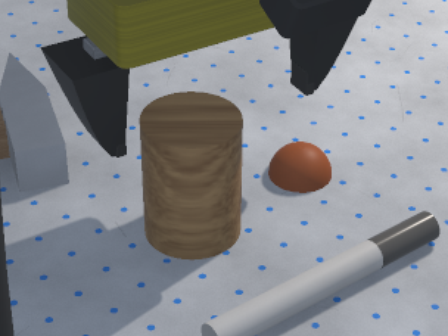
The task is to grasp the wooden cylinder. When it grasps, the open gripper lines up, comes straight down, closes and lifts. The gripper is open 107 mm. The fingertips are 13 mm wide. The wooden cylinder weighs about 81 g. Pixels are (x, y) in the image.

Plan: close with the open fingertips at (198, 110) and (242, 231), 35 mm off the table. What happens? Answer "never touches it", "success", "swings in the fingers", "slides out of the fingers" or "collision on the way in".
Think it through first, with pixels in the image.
Way in: clear.
The fingers overlap it by 34 mm from their tips.
Width at the pads: 48 mm
Once gripped, the pads press on it about 5° from head-on.
Weight: about 81 g
Center of mass: (192, 175), 15 mm horizontally from the middle of where it's gripped
The pads can hold that.
Answer: success
